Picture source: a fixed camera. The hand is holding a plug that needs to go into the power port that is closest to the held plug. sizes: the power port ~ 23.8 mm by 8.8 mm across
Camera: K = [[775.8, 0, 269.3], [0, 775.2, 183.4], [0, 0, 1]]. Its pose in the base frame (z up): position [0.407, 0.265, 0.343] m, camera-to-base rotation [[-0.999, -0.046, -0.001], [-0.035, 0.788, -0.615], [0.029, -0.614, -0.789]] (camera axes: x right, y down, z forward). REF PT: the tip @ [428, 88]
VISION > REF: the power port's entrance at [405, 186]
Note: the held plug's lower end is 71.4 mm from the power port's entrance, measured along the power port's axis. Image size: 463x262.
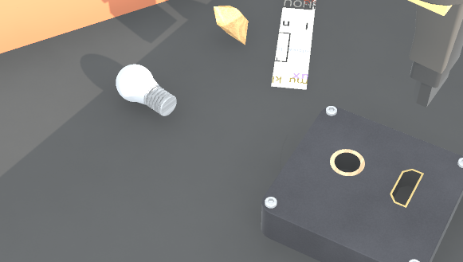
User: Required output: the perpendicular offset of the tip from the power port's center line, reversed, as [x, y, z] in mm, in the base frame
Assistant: [-1.4, 0.6, 0.0]
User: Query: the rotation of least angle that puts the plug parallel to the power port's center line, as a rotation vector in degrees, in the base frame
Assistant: [-1, 0, 0]
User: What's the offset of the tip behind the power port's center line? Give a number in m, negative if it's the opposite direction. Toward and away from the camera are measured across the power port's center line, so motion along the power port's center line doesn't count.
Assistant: +0.0002
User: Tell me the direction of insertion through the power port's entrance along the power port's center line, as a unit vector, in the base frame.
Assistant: [0.00, 0.00, -1.00]
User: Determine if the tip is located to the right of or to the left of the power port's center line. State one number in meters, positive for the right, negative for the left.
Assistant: -0.0015
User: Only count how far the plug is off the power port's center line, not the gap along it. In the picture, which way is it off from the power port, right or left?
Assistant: left
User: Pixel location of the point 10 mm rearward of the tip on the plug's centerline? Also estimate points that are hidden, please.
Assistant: [433, 72]
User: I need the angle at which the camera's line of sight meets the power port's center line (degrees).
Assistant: 39
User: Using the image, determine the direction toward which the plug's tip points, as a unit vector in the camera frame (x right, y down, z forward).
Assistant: [-0.03, 0.63, 0.78]
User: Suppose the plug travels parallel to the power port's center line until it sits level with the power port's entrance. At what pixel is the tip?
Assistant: [402, 185]
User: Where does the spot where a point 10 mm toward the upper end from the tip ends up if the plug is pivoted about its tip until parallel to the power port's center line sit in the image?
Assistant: [433, 72]
